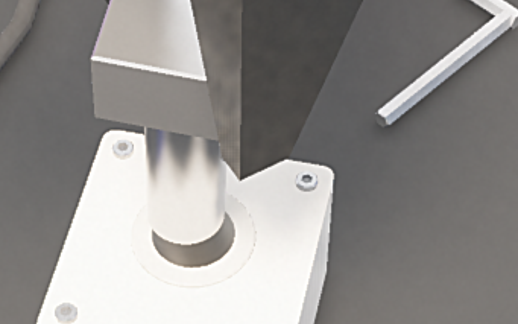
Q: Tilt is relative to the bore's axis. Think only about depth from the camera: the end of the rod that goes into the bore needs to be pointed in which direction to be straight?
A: Toward the camera
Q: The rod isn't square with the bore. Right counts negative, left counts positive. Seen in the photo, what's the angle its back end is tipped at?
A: -2°
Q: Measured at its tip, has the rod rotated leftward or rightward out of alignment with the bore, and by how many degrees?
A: Leftward, 2°
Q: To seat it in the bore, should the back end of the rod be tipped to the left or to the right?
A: left
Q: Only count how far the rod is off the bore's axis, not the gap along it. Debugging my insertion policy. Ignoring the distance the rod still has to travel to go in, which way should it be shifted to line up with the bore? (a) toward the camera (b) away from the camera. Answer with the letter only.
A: b
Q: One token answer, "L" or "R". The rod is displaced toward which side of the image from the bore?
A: L
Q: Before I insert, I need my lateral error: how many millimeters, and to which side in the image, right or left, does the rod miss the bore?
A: 1.5 mm, left
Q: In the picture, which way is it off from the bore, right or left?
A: left
